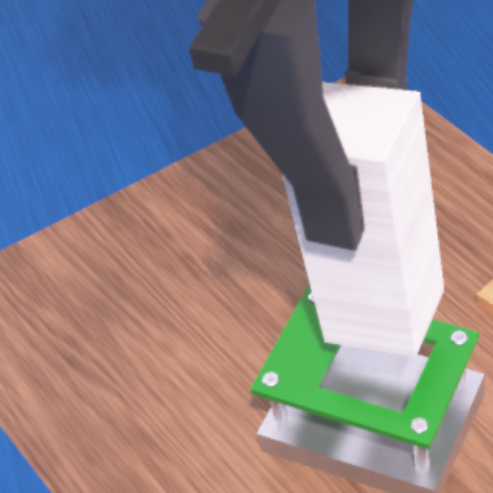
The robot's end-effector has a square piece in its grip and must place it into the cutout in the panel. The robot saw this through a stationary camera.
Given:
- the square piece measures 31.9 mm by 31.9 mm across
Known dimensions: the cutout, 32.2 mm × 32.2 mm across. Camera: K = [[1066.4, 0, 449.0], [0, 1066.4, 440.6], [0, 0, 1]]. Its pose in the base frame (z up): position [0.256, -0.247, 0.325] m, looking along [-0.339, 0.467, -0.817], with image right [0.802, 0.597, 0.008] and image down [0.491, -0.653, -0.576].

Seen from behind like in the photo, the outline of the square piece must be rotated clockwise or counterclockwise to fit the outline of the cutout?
clockwise

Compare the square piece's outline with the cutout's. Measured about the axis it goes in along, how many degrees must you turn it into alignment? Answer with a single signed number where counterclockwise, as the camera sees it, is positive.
-4.2 degrees

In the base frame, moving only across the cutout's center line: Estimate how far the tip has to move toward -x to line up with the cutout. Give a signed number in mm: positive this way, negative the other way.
-1

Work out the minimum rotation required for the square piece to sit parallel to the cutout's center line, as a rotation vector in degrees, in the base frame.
[3, 7, 0]

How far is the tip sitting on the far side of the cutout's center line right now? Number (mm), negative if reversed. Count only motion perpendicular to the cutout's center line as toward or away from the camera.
6

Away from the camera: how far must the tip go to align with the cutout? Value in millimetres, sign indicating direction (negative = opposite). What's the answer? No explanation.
-6

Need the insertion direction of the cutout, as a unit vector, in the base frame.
[-0.02, 0.07, -1.00]

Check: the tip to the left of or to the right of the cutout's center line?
Right

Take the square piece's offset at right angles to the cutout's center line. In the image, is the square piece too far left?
No

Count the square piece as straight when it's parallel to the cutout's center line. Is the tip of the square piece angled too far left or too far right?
Too far right

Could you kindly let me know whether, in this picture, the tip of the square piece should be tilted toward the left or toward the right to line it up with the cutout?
The tip should be tilted toward the left.

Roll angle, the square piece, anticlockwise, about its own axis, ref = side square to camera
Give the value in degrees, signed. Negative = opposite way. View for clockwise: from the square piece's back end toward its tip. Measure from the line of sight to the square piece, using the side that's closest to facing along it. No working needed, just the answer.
-26.3

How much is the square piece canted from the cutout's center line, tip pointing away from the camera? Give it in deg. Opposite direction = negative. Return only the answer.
-7.4

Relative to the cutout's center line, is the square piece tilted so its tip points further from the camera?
No

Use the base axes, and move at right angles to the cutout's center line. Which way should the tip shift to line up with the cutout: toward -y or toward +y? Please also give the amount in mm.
8 mm -y
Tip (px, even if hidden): (385, 316)
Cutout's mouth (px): (377, 363)
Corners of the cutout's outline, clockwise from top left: (352, 316), (436, 340), (402, 413), (315, 386)
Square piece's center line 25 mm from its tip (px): (375, 261)
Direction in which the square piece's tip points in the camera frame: [0.09, 0.62, 0.78]
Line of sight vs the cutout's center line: 35.8 degrees
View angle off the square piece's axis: 45.6 degrees
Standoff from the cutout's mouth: 17 mm
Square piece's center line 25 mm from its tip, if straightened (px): (380, 267)
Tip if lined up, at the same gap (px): (373, 333)
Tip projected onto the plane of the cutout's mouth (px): (388, 346)
